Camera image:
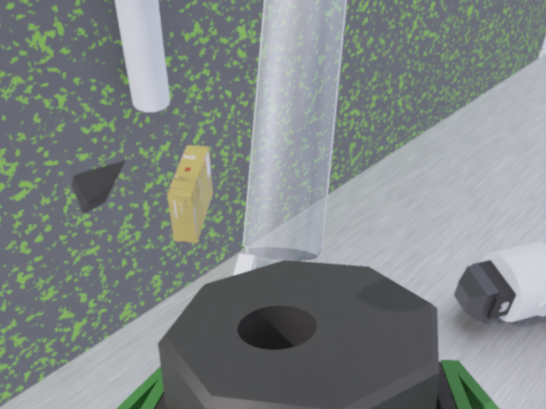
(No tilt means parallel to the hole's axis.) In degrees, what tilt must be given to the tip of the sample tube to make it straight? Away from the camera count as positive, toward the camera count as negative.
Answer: +16°

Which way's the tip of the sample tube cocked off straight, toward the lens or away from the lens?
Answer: Toward

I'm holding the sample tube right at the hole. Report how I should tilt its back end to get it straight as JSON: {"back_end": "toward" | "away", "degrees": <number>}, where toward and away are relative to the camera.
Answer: {"back_end": "toward", "degrees": 16}

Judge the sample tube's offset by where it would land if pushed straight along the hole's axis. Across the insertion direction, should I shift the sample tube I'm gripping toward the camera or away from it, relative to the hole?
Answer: I should shift it away from the camera.

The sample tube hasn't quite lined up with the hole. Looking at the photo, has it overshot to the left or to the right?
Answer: It has overshot to the right.

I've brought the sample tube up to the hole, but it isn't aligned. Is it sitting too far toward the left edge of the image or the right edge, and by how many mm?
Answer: The right edge, 0.9 mm

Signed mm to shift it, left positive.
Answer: 0.9 mm

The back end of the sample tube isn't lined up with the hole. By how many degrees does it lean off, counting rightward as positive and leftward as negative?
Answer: +7°

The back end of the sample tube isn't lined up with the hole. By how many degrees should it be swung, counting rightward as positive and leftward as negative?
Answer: -7°
